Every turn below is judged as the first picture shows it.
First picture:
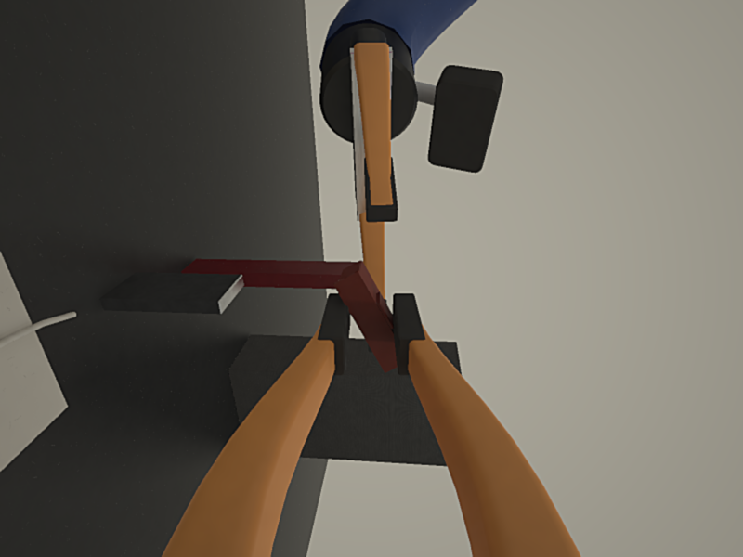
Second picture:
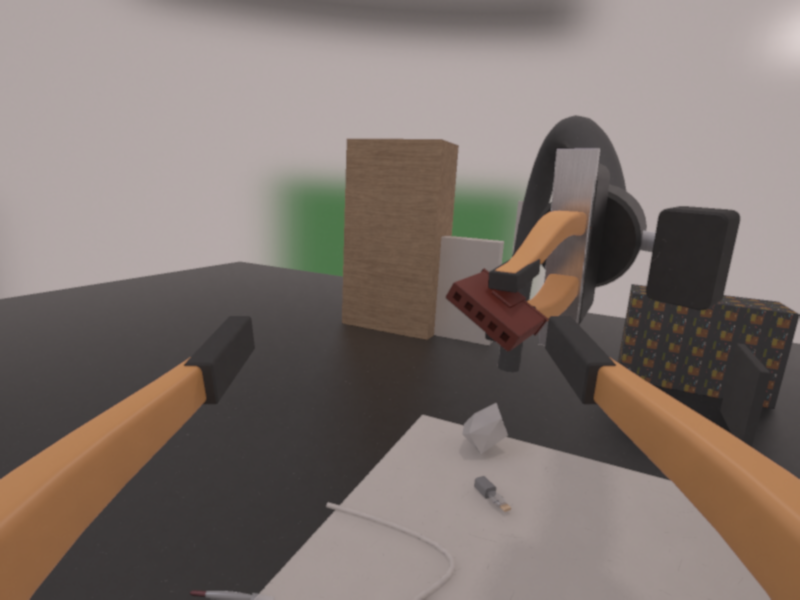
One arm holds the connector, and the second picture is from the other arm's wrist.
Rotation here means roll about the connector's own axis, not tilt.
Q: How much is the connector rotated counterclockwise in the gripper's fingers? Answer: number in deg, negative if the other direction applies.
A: 29
